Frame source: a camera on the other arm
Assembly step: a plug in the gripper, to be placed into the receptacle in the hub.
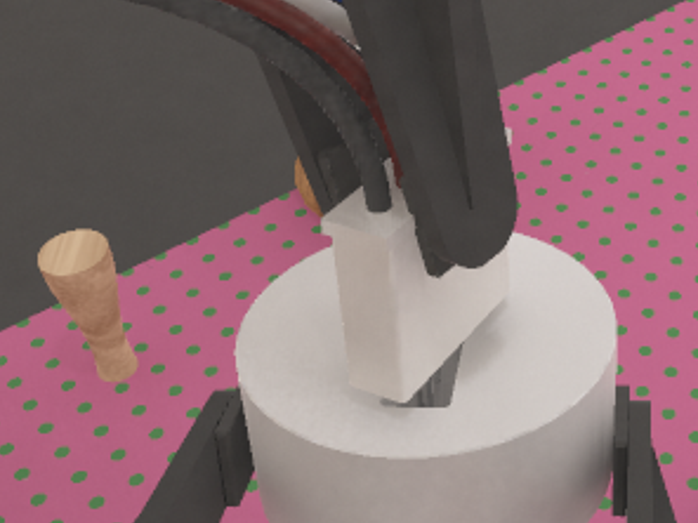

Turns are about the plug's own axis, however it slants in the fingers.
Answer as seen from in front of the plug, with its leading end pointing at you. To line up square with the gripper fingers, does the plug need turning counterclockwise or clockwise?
Counterclockwise
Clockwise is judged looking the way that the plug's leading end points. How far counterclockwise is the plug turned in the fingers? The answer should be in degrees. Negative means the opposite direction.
12
